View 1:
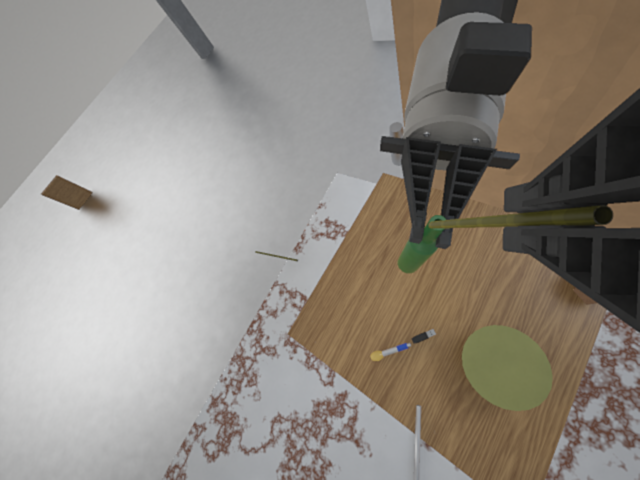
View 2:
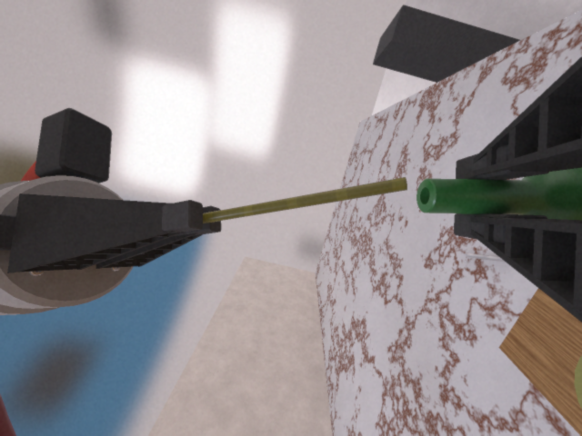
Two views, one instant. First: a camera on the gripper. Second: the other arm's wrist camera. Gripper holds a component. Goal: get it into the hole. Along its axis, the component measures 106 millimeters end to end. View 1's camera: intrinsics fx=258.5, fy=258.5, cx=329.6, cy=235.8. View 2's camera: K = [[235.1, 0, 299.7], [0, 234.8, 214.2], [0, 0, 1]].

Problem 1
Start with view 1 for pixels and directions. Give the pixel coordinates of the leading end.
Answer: [432, 225]

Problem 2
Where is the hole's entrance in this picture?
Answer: [438, 222]

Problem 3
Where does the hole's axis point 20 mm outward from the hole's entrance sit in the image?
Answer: [447, 210]

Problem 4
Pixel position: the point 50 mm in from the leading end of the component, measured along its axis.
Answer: [472, 222]

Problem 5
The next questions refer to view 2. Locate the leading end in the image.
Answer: [406, 183]

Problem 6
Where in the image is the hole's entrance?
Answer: [424, 195]

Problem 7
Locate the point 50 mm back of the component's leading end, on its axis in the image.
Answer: [270, 206]

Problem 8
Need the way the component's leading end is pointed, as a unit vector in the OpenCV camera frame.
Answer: [0.95, -0.15, -0.29]

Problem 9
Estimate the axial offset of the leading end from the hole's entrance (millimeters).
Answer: 4.1 mm

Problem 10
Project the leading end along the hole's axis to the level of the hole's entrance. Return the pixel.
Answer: [418, 183]

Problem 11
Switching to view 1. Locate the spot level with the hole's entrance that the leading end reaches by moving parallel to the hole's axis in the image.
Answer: [430, 227]

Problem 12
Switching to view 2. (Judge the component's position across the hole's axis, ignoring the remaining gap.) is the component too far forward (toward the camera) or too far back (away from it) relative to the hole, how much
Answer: too far back, 4.6 mm

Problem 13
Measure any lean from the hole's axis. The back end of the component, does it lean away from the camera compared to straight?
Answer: Yes

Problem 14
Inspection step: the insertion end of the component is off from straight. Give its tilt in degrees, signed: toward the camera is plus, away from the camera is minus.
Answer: 17°

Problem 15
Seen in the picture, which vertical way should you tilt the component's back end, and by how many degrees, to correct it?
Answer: Up, 11°

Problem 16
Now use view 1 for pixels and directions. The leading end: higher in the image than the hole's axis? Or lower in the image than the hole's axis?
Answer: lower

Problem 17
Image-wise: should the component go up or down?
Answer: Up
